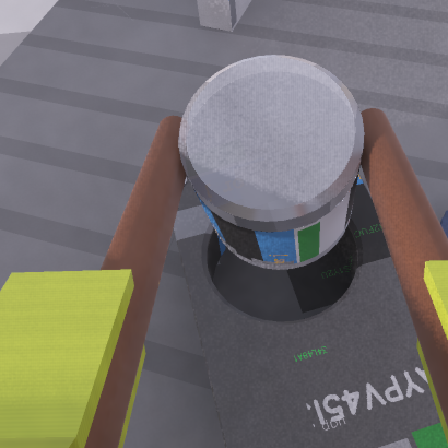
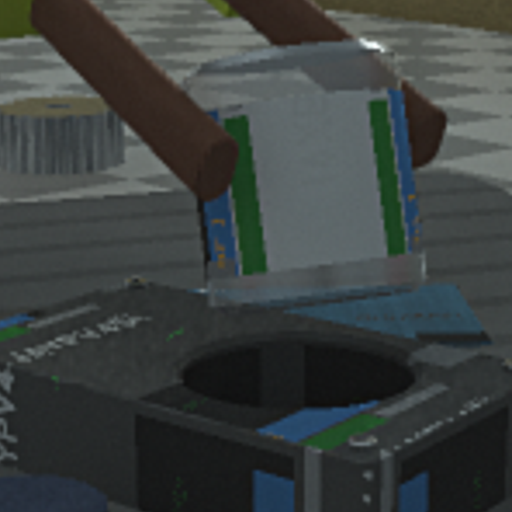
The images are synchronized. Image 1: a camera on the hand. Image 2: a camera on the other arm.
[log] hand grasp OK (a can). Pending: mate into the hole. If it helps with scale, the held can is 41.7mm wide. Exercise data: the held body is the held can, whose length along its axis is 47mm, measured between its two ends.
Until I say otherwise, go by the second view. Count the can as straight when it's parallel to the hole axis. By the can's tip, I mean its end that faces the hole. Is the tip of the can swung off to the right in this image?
Yes.

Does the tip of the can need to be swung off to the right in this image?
No.

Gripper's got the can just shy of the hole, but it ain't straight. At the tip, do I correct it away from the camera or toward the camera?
Away

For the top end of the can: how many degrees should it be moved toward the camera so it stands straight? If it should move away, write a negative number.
+15°

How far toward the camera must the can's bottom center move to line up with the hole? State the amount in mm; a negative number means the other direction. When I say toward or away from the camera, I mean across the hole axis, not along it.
-5.5

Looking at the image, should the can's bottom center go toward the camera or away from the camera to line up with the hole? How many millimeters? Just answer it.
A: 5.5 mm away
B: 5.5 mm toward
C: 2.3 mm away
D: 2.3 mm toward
A

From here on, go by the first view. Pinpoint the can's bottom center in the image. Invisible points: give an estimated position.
[280, 201]

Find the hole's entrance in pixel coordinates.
[281, 248]

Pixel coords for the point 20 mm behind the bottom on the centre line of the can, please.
[276, 175]

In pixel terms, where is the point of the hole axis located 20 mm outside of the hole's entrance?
[280, 210]

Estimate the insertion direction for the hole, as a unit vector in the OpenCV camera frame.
[0.05, 0.65, 0.76]

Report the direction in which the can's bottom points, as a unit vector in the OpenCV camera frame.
[0.09, 0.41, 0.91]

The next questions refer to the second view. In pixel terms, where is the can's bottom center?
[320, 302]

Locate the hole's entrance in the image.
[298, 367]

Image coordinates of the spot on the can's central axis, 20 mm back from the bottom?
[306, 198]

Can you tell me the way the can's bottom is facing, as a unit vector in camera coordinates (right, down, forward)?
[0.13, 0.99, 0.03]

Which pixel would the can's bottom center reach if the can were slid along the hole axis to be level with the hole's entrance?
[319, 376]

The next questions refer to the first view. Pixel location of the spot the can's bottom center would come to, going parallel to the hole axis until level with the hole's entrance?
[281, 229]
